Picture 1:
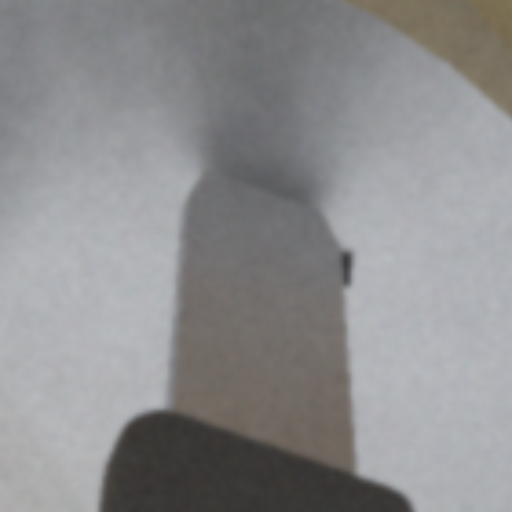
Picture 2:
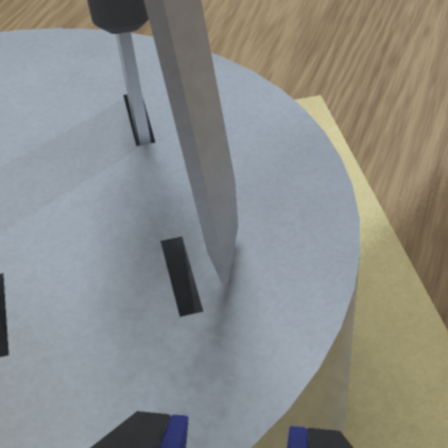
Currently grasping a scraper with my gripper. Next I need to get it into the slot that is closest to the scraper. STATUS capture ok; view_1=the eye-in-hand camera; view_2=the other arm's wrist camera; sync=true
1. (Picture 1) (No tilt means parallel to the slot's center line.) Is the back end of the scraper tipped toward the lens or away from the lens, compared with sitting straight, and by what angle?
Away from the lens, 5°
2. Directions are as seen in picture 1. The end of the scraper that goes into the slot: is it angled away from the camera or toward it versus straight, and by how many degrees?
Toward the camera, 5°
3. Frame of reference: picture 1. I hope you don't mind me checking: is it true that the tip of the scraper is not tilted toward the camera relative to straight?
No
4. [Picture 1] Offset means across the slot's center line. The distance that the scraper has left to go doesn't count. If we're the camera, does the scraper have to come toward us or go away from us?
away from us
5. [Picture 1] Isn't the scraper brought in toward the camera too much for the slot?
Yes
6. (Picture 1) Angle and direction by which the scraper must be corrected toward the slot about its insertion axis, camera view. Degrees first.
21° counterclockwise
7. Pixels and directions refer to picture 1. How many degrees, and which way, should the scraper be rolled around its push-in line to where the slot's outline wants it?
21° counterclockwise.
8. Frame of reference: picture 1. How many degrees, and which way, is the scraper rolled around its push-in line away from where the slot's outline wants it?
21° clockwise.
